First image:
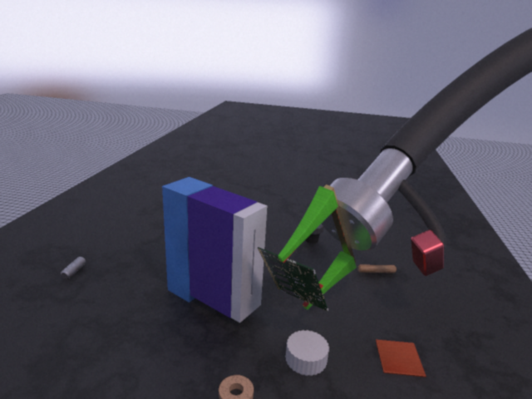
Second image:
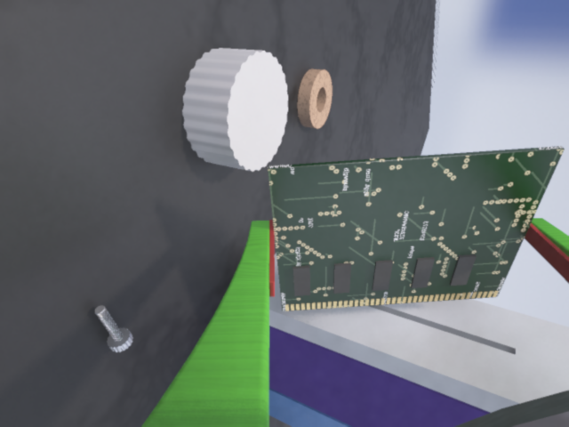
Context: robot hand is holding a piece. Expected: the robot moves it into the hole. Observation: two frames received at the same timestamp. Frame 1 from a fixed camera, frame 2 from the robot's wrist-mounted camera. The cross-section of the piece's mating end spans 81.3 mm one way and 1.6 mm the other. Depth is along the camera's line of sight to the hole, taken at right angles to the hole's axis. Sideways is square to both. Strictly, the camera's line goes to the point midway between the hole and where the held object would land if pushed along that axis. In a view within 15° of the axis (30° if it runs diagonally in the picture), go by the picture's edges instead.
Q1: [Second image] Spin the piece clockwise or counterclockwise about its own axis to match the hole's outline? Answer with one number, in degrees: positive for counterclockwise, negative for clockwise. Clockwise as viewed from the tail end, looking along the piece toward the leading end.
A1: -30
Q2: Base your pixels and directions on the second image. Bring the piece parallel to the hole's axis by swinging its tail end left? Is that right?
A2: yes
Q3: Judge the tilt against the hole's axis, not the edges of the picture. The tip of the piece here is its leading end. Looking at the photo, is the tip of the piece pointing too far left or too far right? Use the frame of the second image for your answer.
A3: It's pointing too far left.
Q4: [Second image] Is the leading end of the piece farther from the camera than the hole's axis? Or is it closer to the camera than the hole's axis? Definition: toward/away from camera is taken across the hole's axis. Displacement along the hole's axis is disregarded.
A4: closer
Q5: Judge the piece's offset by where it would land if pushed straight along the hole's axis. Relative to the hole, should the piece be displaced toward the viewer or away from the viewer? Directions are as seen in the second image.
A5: Away from the viewer
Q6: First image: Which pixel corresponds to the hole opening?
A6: [253, 263]
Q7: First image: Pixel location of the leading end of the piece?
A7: [268, 269]
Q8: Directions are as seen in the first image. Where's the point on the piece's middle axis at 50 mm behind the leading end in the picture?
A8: [309, 286]
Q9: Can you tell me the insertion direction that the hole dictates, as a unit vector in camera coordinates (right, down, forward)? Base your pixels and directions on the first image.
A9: [-0.81, -0.28, 0.52]
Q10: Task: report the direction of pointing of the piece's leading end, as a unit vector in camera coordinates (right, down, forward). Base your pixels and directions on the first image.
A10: [-0.80, -0.25, 0.54]
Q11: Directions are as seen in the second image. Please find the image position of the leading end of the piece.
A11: [389, 302]
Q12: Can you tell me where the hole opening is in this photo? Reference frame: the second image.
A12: [402, 314]
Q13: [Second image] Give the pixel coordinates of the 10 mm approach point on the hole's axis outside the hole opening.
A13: [404, 299]
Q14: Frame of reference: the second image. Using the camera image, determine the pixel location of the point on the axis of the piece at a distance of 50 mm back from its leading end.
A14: [407, 197]
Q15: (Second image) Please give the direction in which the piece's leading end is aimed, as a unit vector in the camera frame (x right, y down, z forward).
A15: [0.06, 0.77, 0.63]
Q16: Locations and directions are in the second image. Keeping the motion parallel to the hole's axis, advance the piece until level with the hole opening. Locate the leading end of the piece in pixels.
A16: [386, 326]
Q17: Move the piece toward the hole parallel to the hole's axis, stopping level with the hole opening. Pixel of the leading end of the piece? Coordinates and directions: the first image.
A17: [257, 264]
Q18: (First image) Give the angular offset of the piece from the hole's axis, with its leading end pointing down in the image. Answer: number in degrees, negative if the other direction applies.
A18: 1
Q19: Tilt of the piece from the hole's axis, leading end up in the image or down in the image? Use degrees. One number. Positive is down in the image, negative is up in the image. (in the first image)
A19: 1
